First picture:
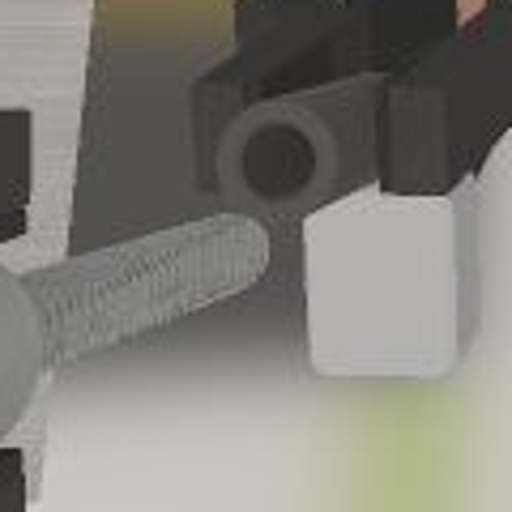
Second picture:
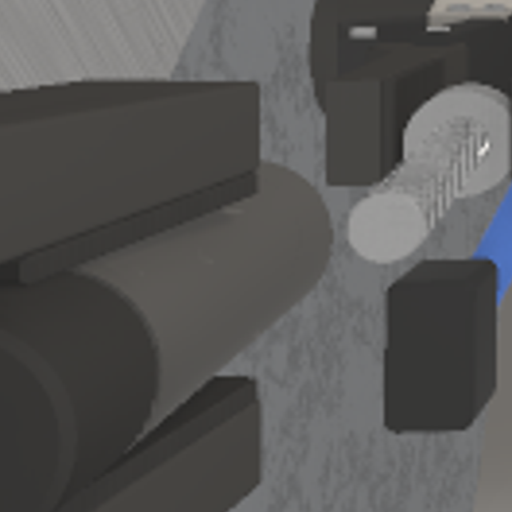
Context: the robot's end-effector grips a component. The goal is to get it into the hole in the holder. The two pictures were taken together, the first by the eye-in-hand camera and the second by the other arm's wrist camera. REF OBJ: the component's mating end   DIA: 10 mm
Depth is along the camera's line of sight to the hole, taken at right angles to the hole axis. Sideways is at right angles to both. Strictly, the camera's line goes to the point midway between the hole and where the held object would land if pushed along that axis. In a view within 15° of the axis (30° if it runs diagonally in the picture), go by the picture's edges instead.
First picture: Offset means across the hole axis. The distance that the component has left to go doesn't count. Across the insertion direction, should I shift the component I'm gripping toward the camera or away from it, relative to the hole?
I should shift it away from the camera.
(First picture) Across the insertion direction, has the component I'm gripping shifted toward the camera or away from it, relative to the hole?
It has shifted toward the camera.
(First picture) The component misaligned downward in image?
Yes
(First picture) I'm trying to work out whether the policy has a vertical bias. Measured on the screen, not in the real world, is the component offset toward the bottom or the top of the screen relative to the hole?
Bottom
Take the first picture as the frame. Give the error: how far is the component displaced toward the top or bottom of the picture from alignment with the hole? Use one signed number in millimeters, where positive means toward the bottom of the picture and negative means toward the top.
+8.9 mm
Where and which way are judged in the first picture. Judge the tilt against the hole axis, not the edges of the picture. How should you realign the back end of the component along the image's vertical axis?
Tilt it down
